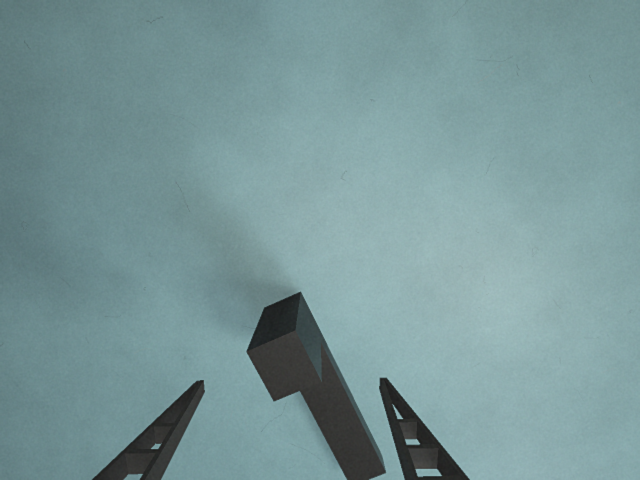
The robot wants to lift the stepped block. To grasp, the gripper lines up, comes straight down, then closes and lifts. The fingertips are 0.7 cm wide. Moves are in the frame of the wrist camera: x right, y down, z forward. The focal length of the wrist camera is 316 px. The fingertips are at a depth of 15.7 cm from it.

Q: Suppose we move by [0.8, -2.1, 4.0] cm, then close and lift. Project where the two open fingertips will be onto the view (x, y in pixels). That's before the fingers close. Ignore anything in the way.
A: [240, 322] and [380, 320]

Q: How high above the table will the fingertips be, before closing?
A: 2.8 cm

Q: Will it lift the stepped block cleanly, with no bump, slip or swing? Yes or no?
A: Yes
